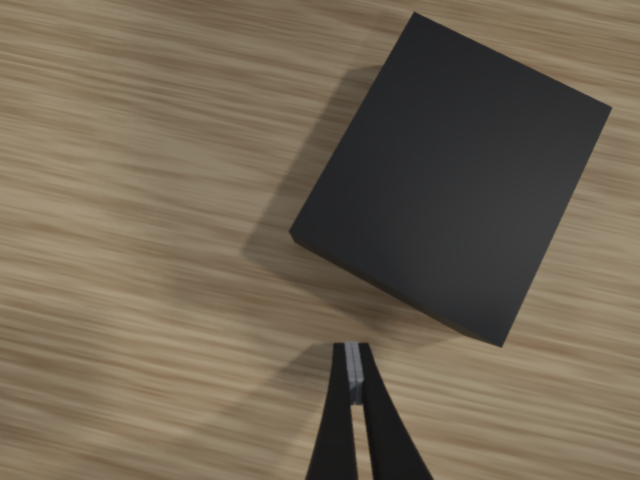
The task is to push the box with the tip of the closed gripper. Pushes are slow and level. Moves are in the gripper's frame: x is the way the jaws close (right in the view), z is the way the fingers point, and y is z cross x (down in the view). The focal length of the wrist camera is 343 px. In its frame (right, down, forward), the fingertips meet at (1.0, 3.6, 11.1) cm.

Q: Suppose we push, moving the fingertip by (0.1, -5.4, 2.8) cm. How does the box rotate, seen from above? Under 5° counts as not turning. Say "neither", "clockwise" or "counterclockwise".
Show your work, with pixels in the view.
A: The push goes from (350, 352) to (352, 172).
In the view, it goes mostly up.
The center of mass is at (440, 180). Projected to the push's height, it's at (434, 186).
The push's line passes left of the center of mass.
Pushing up, left of the center of mass, turns it clockwise.
Answer: clockwise

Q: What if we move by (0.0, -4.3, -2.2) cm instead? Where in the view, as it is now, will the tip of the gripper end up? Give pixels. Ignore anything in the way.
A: (365, 255)

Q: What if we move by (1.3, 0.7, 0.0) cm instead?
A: (389, 370)
